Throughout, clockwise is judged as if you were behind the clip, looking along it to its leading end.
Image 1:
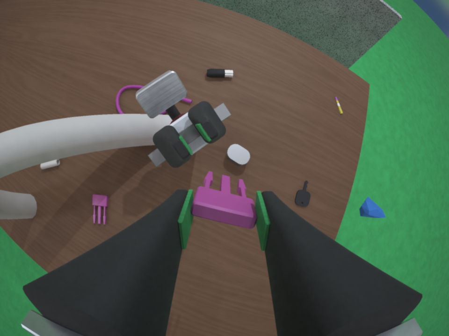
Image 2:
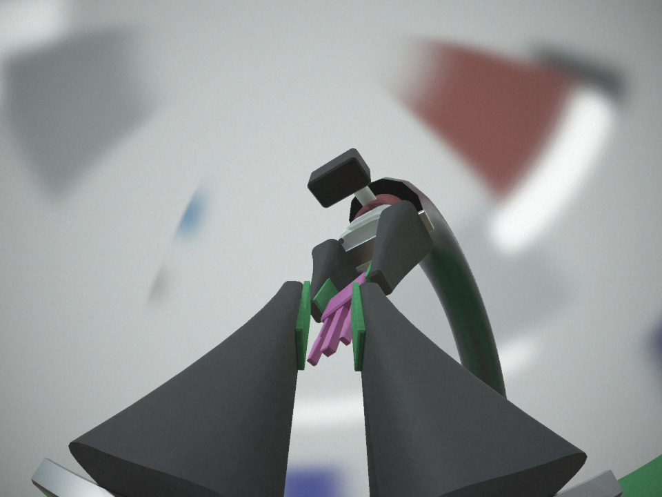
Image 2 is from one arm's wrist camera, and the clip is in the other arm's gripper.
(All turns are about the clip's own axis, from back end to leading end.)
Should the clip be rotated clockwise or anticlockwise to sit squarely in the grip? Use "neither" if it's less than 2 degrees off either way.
anticlockwise
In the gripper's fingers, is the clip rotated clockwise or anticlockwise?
clockwise
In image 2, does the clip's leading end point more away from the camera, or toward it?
toward
